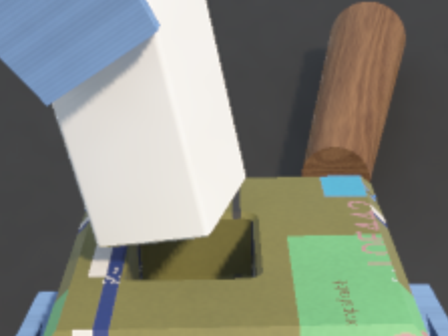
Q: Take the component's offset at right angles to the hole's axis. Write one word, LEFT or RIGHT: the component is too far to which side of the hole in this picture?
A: LEFT
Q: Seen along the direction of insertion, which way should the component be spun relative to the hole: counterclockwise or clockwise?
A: It should be spun counterclockwise.
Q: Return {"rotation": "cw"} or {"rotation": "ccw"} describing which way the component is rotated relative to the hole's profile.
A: {"rotation": "cw"}
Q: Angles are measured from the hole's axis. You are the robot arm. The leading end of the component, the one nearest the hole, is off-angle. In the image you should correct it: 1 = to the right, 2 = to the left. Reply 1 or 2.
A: 2
